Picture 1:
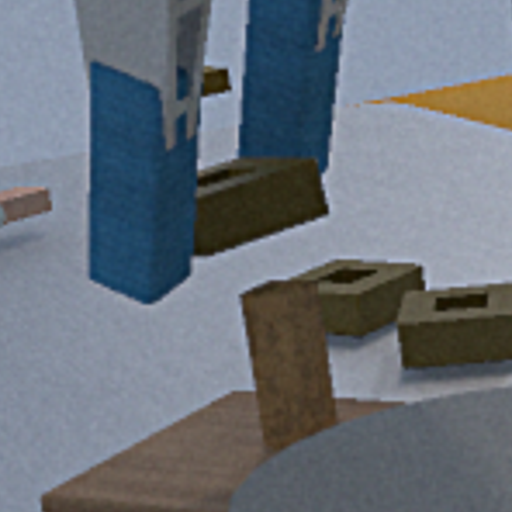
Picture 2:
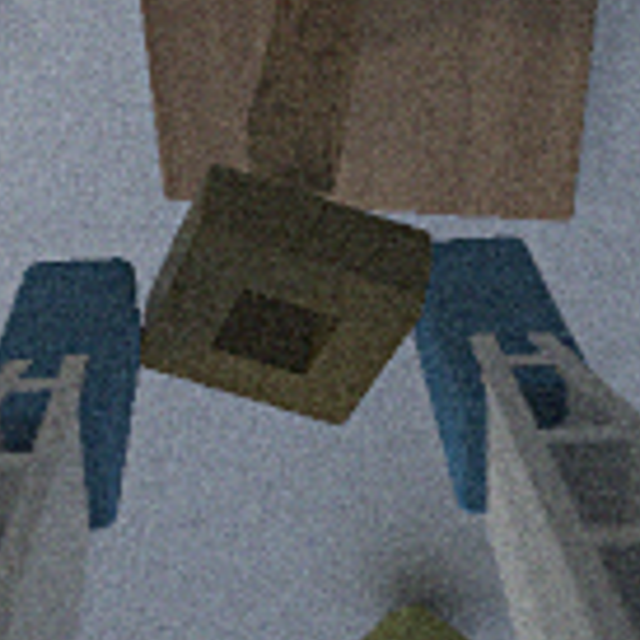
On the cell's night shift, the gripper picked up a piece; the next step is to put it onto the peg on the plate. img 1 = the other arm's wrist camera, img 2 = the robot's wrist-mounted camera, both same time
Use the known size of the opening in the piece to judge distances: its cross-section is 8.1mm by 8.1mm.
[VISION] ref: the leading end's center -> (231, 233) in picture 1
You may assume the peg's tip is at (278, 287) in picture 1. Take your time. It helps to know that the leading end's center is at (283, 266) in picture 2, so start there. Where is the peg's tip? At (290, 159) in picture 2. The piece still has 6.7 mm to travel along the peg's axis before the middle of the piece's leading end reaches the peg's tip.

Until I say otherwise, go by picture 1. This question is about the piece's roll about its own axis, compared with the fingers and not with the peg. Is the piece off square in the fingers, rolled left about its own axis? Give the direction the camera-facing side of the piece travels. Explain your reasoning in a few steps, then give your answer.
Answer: Across its leading end, its midline runs from (166, 255) to (293, 212)
Square in the fingers, that would run from (185, 255) to (274, 212)
So it's rolled about 22° left
=> yes
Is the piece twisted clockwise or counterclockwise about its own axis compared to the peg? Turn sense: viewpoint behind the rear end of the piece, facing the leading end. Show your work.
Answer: Across its leading end, its midline runs from (166, 255) to (293, 212)
Matched to the peg, that would run from (186, 255) to (273, 213)
So it's rolled about 23° clockwise
=> clockwise
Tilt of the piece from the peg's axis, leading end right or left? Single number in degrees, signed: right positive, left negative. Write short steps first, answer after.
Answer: Leading end at (231, 233)
10 mm back along its center line: (209, 152)
If it were straight, that would be at (217, 151)
The difference has a component of 8.2 px left
At about 8.4 px/mm, that's 8.2 / 8.4 = 1.0 mm
Its rear end leans asin(1.0 / 10) = 6° that way, so its leading end points right
=> 6
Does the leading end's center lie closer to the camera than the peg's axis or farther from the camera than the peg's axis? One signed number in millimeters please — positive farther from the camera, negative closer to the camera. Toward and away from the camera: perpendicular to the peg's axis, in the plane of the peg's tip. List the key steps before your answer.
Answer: Picture 1: leading end at (231, 233), peg at (278, 287)
Picture 2: leading end at (283, 266), peg at (290, 159)
Let g be the gap along the axis, d the offset away from picture 1's camera, and s the offset to the right in picture 1
s ≈ -4.6 mm
In picture 1 it looks 7.3 mm out along the axis: 0.97 g + 0.24 d = 7.3
In picture 2 it looks 1.3 mm across the axis (right is positive): -0.66 d - 0.75 s = 1.3
Solving: g = 6.7 mm, d = 3.3 mm
=> 3.3
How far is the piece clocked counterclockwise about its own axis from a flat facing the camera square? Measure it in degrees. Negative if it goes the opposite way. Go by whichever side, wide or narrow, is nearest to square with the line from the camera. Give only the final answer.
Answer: 28
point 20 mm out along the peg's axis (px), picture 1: (252, 122)
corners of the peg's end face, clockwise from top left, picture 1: (239, 294), (271, 279), (317, 281), (286, 296)
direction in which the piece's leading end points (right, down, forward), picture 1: [0.20, 0.90, 0.38]
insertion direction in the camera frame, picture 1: [0.10, 0.91, 0.40]
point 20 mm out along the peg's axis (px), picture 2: (253, 334)
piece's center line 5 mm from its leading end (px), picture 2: (277, 314)
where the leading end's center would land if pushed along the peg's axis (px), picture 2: (294, 212)
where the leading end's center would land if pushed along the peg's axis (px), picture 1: (240, 286)
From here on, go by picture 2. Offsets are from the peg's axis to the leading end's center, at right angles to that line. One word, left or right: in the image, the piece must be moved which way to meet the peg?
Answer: left
